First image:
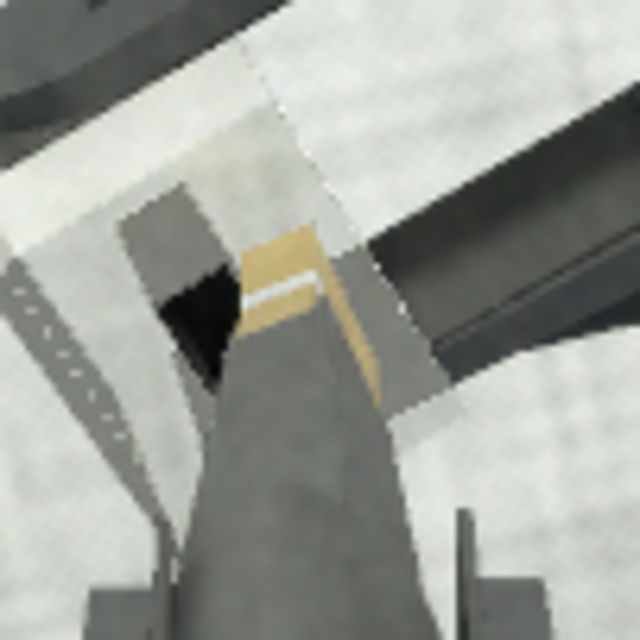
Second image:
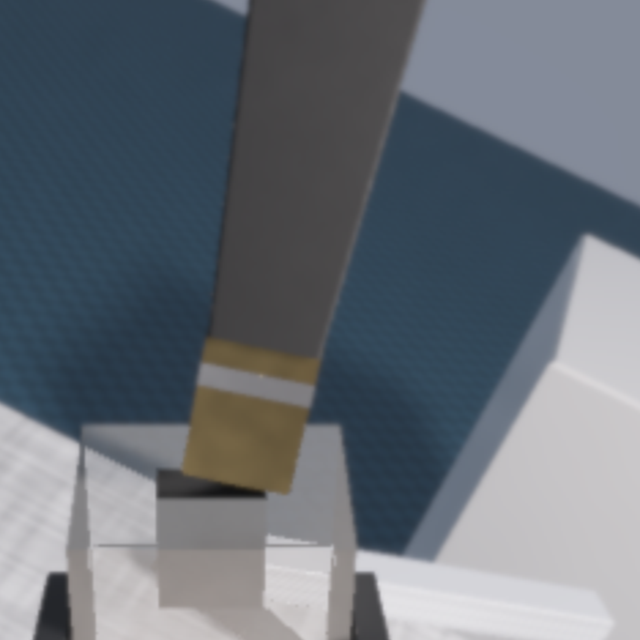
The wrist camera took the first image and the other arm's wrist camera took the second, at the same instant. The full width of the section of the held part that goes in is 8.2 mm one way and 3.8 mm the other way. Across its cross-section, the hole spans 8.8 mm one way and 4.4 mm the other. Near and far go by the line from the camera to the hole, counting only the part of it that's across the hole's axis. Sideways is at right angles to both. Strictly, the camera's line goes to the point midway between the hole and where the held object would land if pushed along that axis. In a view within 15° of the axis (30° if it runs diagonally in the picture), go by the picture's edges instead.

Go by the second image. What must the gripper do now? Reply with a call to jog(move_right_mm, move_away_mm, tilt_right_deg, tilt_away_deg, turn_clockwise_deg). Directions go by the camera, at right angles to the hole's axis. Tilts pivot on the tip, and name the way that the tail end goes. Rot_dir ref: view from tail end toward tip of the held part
jog(-2.0, 4.8, -10, -9, -7)

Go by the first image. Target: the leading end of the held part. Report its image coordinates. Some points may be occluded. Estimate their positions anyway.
[309, 305]

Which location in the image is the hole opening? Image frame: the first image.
[230, 349]

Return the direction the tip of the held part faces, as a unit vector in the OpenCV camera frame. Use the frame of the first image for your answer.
[-0.01, -0.41, 0.91]

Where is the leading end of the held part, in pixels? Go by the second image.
[237, 474]

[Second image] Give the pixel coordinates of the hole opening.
[211, 483]

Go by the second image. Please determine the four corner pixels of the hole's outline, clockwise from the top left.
[157, 468], [265, 468], [267, 499], [155, 499]

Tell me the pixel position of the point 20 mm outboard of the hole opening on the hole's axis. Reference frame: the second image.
[211, 251]

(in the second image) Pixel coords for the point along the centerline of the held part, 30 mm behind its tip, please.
[322, 63]

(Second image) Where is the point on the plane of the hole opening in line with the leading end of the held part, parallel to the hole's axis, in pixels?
[236, 519]

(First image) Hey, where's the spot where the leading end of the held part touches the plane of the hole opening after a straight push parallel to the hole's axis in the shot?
[291, 272]

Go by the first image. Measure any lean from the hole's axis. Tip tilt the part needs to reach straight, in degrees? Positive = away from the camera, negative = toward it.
-9°

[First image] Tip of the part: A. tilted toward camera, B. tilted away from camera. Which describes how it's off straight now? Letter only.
B

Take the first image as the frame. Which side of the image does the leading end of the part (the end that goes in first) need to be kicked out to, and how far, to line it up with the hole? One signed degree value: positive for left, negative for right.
9°

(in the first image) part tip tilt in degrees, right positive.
9
